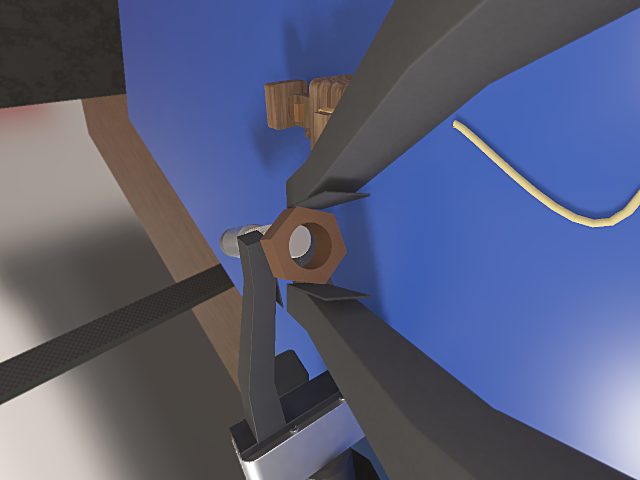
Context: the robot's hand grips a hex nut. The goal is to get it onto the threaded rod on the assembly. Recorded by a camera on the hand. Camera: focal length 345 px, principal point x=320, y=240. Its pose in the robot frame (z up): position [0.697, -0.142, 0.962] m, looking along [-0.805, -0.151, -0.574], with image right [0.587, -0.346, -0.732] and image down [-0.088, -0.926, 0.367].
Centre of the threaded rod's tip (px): x=294, y=239
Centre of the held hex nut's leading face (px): x=296, y=246
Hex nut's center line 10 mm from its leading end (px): x=306, y=245
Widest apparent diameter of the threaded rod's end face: 35 px
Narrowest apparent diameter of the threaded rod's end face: 32 px
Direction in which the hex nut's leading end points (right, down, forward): [-0.44, 0.02, 0.90]
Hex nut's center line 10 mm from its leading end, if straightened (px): x=306, y=245
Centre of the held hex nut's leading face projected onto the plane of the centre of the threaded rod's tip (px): x=287, y=246
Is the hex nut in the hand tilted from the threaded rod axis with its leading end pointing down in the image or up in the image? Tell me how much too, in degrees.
0°
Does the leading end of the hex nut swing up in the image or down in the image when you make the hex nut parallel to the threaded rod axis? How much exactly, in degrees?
0°
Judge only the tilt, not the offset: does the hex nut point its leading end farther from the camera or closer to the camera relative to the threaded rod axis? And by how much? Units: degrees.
0°
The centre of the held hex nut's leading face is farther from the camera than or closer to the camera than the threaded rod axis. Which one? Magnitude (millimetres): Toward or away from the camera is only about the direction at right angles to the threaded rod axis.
Closer, 3.3 mm
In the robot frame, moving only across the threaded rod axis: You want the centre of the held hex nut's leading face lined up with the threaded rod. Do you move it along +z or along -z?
-z
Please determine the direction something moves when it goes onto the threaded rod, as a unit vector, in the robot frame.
[-0.98, 0.00, -0.19]
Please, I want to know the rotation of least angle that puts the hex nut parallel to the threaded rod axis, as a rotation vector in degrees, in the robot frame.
[0, 0, 0]
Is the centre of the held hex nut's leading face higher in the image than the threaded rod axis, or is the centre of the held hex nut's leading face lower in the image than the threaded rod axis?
Lower
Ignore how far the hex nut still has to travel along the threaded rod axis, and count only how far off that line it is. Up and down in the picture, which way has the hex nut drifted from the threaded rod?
Down
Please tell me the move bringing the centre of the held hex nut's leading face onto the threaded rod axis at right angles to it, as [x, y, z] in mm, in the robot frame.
[0.8, 1.4, -4.0]
